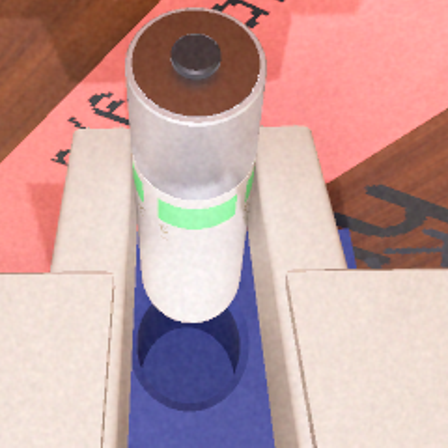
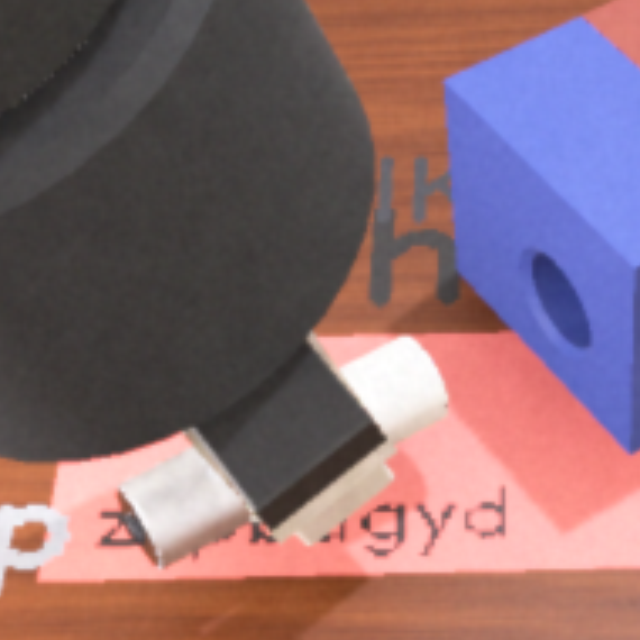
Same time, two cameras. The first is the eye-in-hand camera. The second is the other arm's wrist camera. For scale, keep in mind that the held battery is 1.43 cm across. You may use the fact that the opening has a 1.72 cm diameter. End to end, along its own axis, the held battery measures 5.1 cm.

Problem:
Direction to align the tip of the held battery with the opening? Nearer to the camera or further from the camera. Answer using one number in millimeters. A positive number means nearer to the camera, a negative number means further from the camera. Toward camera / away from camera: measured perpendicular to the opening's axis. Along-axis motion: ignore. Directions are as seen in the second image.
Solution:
1
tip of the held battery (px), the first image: [190, 269]
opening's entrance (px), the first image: [188, 339]
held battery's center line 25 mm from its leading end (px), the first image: [192, 183]
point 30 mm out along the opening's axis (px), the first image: [190, 261]
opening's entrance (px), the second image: [555, 304]
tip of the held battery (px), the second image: [425, 376]
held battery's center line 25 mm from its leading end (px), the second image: [285, 450]
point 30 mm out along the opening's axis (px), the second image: [395, 388]
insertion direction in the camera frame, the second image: [0.82, -0.44, 0.38]
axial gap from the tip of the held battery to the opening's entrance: 25 mm
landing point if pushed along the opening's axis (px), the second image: [554, 308]
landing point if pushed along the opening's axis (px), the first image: [189, 331]
